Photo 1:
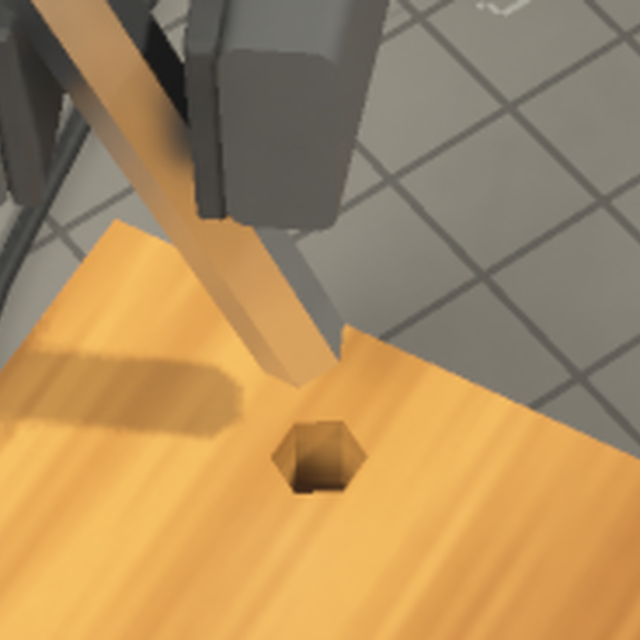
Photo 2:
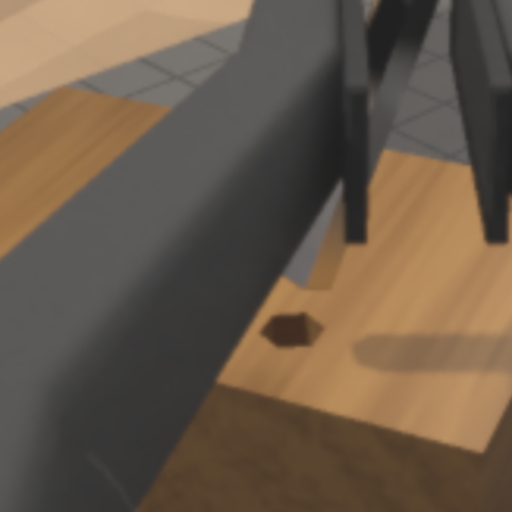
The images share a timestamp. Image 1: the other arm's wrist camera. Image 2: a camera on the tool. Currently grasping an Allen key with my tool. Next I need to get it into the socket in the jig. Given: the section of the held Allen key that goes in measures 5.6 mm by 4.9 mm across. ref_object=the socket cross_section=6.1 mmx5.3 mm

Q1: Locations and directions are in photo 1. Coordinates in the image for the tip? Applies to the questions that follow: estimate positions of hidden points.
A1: (305, 350)
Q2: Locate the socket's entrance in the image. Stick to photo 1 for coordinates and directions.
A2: (318, 457)
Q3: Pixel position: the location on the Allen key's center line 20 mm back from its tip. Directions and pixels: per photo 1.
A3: (173, 151)
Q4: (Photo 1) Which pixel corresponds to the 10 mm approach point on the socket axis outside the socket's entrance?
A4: (318, 357)
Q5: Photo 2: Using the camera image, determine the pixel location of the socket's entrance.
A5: (292, 330)
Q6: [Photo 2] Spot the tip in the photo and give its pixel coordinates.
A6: (303, 277)
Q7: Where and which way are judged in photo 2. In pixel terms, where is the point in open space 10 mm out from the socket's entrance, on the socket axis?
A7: (290, 234)
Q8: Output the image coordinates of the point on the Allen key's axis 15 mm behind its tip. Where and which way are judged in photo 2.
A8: (359, 125)
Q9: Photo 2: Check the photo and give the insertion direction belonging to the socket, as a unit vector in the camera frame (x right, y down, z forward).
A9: [0.01, 0.95, 0.31]
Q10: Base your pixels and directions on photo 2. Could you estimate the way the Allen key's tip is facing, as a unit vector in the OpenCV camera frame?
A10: [-0.32, 0.93, 0.19]
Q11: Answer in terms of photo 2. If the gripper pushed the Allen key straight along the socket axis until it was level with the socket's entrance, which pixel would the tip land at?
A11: (304, 346)
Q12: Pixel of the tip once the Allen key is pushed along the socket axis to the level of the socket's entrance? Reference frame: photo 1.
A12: (306, 421)
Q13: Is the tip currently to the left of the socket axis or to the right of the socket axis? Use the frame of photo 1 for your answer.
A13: Left
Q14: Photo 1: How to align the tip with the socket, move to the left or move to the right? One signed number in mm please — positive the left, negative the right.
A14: -0.8
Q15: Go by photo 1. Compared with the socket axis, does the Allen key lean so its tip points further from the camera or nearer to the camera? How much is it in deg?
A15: Further, 4.2°
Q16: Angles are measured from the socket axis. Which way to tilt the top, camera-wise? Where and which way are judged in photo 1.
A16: Away from the camera.
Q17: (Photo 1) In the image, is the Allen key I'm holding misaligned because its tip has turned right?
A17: Yes
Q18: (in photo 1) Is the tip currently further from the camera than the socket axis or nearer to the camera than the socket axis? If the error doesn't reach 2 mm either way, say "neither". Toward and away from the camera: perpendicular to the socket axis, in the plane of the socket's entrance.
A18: Further
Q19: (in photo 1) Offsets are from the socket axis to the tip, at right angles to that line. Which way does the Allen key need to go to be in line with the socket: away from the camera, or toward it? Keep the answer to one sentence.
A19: It needs to go toward the camera.
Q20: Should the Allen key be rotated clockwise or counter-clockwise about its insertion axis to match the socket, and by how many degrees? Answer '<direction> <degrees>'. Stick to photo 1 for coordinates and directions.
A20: clockwise 23.5
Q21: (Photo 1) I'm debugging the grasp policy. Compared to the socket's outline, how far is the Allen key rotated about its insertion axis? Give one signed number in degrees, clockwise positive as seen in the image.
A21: -23.5°
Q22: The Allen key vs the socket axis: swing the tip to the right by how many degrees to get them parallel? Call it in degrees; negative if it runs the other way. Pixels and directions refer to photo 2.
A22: 19.4
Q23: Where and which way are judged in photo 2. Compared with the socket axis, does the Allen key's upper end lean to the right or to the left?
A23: Right
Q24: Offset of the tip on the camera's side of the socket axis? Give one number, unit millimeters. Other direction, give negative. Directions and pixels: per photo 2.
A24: 2.6
